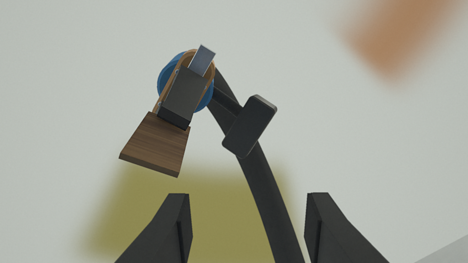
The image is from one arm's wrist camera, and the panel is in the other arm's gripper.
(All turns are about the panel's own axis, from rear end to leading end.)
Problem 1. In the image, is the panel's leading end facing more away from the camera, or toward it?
Toward

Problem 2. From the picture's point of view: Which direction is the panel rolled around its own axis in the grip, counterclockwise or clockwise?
Counterclockwise

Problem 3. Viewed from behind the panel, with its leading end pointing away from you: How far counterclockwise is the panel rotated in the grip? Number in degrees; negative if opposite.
-8.1

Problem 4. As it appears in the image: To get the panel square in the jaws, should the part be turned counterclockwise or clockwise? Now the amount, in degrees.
8.1° clockwise
